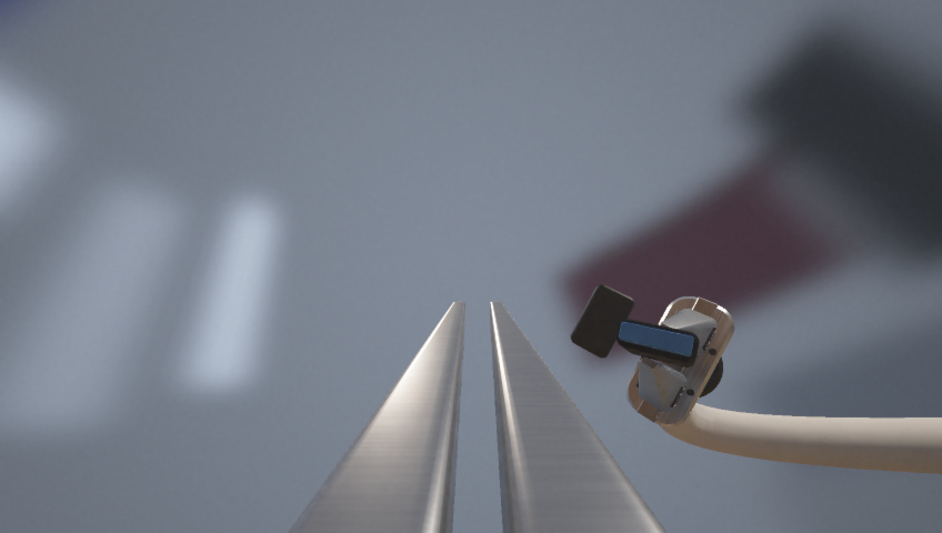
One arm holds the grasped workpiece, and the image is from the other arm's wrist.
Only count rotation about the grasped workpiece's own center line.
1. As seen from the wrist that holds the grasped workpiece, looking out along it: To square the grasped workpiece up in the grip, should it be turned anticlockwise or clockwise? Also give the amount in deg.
Anticlockwise, 16°

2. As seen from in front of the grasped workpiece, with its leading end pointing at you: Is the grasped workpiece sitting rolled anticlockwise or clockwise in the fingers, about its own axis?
Anticlockwise
